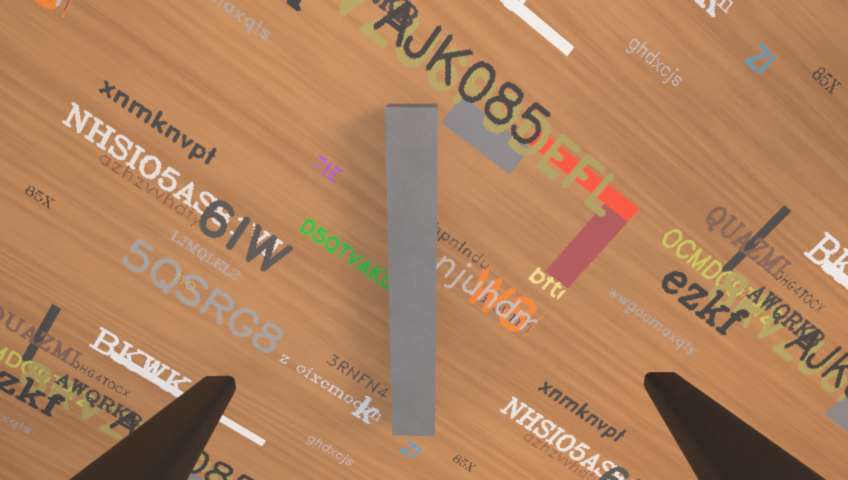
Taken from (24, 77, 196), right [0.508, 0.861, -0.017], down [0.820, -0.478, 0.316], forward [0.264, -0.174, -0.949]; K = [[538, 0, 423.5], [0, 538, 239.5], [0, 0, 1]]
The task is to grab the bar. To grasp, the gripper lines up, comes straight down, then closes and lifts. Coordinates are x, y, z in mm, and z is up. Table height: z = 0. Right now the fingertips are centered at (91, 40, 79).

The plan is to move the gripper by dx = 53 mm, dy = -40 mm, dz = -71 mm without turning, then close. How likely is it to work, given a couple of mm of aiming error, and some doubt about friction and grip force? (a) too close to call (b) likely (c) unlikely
b

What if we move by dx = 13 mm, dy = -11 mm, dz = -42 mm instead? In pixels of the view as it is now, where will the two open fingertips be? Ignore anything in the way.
(275, 356) and (582, 353)

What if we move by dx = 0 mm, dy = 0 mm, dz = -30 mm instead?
(269, 328) and (607, 324)

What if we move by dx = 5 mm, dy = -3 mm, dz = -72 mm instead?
(302, 289) and (571, 286)

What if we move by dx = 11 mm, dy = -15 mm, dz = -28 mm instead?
(249, 380) and (579, 377)

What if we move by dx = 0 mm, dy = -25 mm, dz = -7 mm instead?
(171, 408) and (548, 405)
